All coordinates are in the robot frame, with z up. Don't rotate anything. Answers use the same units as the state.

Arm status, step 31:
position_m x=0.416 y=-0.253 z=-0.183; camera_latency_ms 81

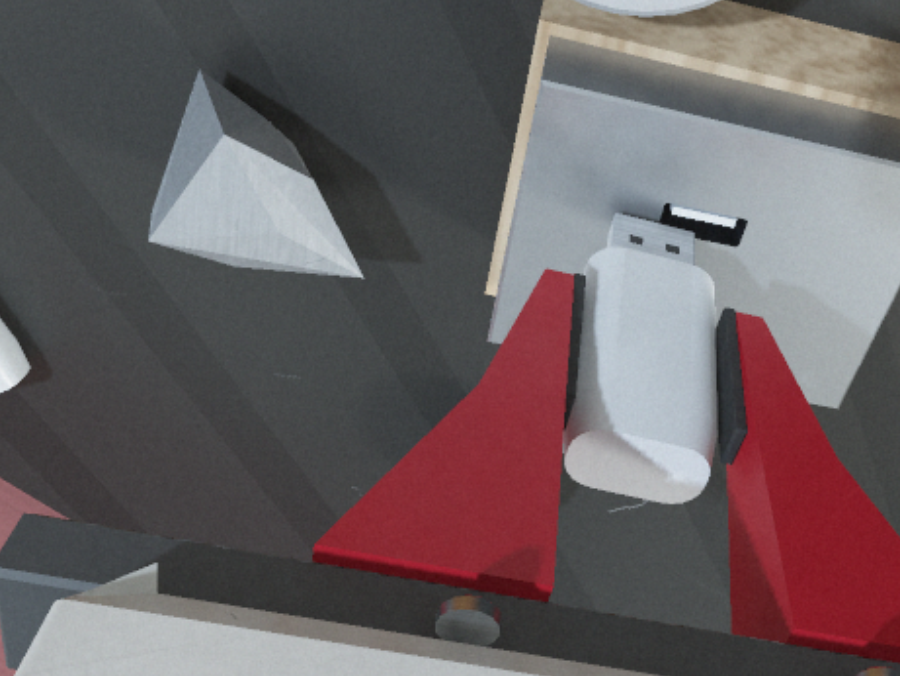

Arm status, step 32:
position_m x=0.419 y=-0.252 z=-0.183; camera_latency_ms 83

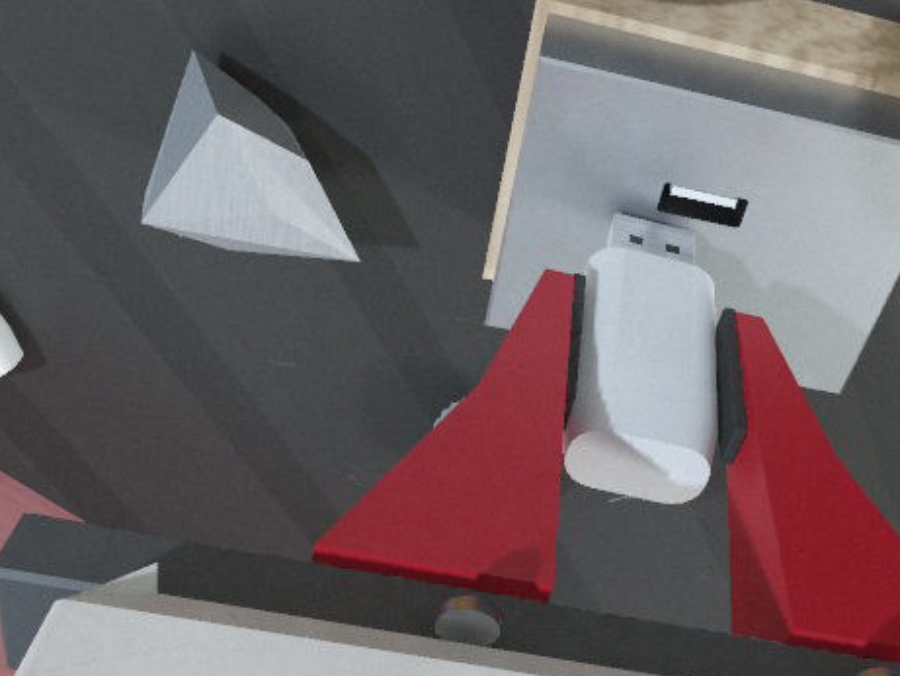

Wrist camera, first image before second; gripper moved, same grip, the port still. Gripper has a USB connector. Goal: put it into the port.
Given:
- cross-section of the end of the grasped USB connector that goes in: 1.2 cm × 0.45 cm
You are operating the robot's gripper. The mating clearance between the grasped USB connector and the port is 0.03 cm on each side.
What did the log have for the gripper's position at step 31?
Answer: x=0.416 y=-0.253 z=-0.183
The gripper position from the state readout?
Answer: x=0.419 y=-0.252 z=-0.183
